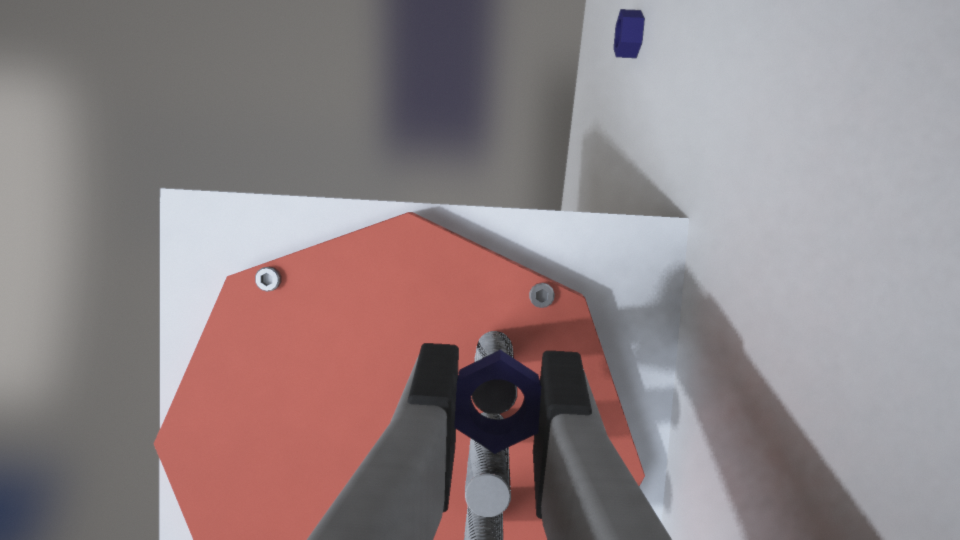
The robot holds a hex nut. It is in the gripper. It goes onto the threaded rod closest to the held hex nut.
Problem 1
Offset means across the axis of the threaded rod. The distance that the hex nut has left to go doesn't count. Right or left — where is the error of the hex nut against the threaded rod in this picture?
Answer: Right

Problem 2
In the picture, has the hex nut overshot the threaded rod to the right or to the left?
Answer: It has overshot to the right.
